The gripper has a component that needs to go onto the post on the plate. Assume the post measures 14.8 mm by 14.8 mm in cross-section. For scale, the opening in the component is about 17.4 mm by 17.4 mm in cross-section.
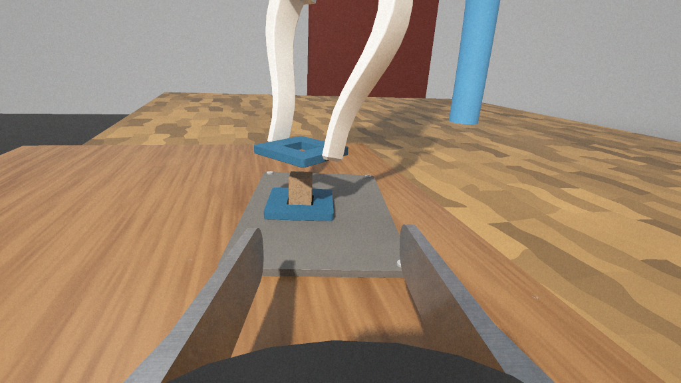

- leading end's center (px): [301, 153]
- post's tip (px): [301, 175]
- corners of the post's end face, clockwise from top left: [290, 171], [312, 172], [311, 179], [288, 178]
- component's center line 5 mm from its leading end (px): [302, 146]
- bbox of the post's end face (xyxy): [288, 171, 312, 179]
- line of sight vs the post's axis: 71°
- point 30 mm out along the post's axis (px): [301, 129]
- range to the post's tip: 22.9 cm
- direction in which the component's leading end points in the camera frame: [-0.05, 0.93, 0.36]

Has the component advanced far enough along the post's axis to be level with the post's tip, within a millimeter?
no
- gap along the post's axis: 14.6 mm
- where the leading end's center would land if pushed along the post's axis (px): [301, 175]
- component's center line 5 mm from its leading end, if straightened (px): [302, 146]

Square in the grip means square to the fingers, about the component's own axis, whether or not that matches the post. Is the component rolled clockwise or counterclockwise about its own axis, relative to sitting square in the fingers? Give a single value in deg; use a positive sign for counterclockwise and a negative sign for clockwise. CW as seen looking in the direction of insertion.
0

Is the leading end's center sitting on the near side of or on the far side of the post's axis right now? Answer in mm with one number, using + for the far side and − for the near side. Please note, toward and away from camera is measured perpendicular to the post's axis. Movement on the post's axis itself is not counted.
-1.1

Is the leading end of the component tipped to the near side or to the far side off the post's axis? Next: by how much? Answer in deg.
0°
